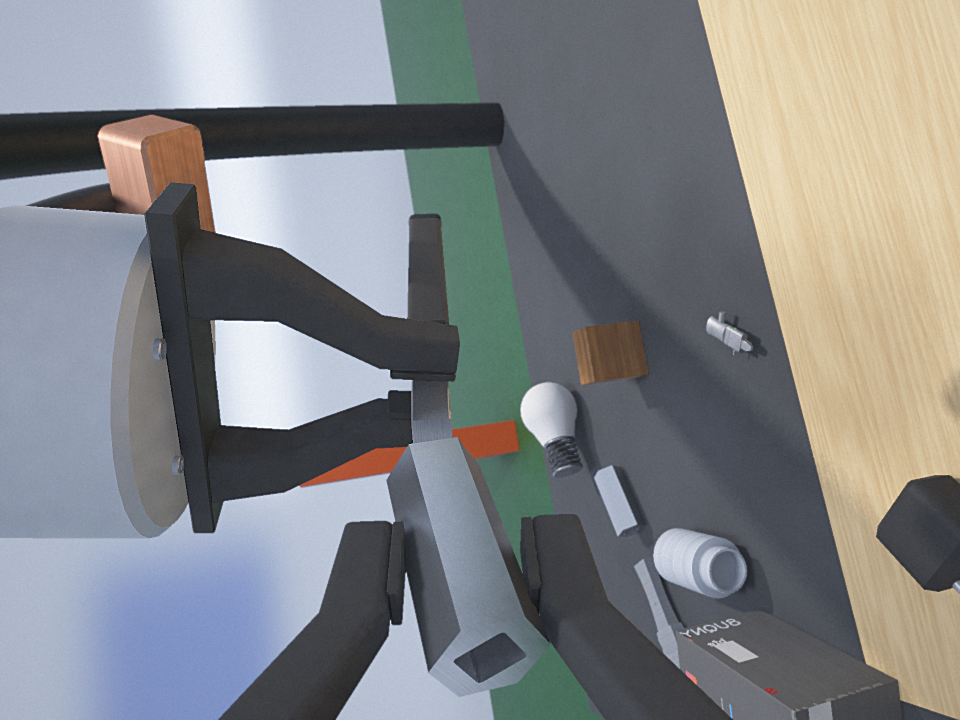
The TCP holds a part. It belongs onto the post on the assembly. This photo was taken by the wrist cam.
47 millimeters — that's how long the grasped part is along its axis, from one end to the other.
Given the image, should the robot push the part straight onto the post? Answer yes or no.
No. Swing the part's back end 10.5° left, pivoting on its leading end. Turn it 27.4° clockwise, as seen from its back end. Then slide it straight on.
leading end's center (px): (433,471)
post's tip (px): (432,434)
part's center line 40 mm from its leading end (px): (479,622)
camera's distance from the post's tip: 16.0 cm
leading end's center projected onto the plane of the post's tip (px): (432,434)
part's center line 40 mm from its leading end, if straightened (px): (438,630)
